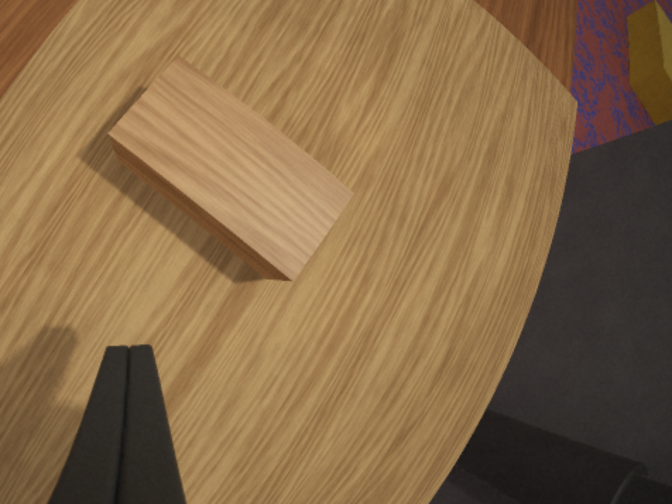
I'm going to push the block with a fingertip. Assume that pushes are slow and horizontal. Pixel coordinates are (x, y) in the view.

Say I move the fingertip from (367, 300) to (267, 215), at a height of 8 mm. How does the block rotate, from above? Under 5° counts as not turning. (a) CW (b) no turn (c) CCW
b
